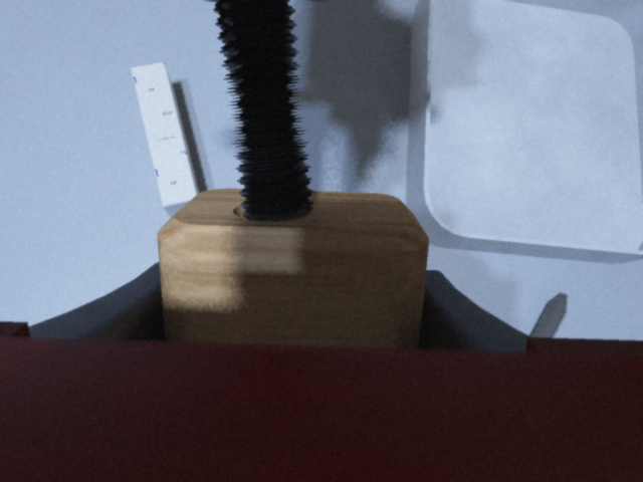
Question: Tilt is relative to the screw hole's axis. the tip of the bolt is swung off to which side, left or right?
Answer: right
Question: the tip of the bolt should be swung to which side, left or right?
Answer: left
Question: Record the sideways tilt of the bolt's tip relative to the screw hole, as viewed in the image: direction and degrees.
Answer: Right, 7°
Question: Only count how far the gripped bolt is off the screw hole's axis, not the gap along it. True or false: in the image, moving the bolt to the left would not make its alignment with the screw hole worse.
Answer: True
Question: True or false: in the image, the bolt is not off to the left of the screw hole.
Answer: True
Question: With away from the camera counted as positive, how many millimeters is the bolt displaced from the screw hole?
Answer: -4 mm
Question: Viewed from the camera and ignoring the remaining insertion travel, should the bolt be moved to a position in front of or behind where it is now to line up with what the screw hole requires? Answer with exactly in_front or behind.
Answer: behind
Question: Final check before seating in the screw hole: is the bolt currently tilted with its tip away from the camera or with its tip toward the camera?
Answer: It is tilted with its tip 4° toward the camera.
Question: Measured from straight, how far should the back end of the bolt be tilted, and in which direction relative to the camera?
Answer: 4°, toward the camera
